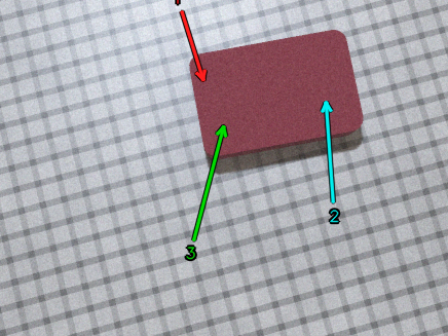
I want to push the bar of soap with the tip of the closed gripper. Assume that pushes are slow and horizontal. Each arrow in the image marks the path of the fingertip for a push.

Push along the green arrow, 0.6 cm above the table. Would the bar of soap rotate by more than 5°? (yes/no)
yes

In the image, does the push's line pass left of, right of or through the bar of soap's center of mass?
Left of it

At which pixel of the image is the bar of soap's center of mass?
(274, 95)

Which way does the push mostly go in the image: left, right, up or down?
up

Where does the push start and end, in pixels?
From (193, 239) to (223, 126)
